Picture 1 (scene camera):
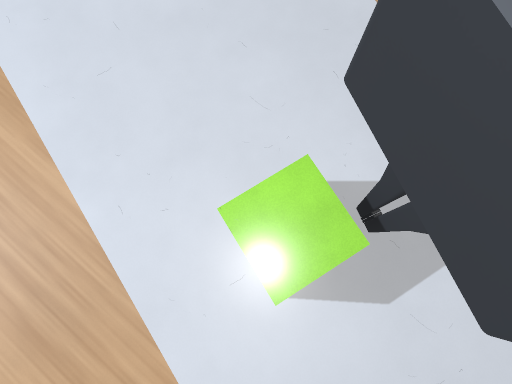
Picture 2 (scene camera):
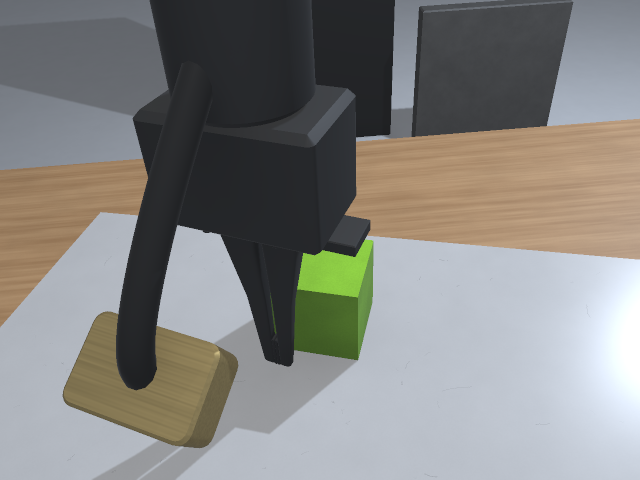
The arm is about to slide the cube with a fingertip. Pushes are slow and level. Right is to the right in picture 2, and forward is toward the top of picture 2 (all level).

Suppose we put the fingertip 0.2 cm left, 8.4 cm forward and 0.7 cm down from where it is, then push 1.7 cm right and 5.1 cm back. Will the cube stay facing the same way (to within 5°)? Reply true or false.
false
